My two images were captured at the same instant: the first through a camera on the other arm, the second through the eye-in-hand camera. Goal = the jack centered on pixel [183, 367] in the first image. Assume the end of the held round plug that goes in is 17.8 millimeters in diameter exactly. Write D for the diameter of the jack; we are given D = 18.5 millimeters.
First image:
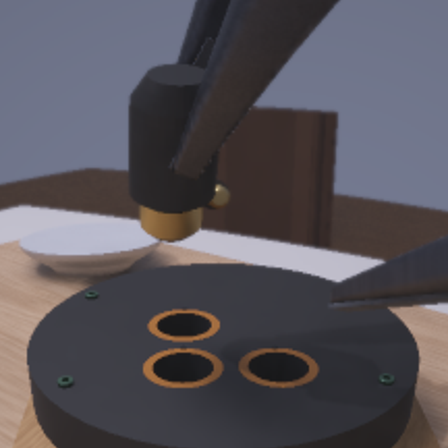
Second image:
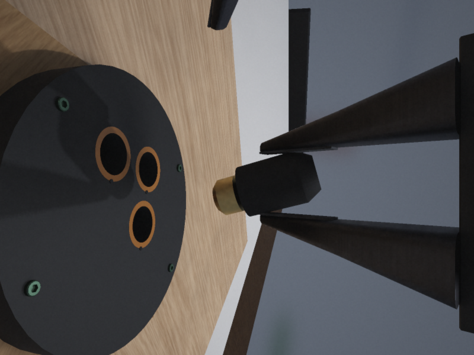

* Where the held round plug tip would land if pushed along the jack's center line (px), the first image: [172, 344]
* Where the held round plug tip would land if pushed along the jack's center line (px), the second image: [149, 197]
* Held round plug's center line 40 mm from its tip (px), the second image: [297, 177]
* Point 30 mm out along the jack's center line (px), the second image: [202, 168]
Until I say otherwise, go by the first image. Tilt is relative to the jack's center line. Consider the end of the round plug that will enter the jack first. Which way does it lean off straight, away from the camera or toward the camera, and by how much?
Away from the camera, 15°
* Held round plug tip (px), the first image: [170, 230]
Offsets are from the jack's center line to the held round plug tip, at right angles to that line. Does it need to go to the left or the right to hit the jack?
right
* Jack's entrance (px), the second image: [148, 169]
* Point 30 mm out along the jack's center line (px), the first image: [182, 273]
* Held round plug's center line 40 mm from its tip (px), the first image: [176, 105]
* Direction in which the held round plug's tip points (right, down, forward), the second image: [-0.93, 0.26, 0.26]
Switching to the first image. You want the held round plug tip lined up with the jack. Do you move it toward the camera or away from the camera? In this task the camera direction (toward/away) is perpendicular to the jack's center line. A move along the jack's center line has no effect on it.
Toward
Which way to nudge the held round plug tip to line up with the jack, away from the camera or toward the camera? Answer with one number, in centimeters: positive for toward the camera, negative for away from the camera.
1.5
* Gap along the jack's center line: 3.8 cm
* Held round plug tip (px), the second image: [217, 198]
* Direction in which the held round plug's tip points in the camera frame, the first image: [-0.11, 0.68, 0.72]
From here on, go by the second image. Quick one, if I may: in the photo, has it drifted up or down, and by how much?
Down, 15 mm
